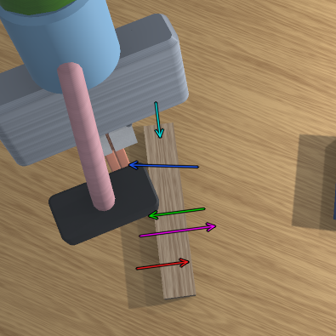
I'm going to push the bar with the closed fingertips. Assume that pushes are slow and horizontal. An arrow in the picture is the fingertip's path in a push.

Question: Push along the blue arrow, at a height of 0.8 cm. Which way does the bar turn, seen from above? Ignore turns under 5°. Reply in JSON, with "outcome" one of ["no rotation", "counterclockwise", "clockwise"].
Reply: {"outcome": "counterclockwise"}
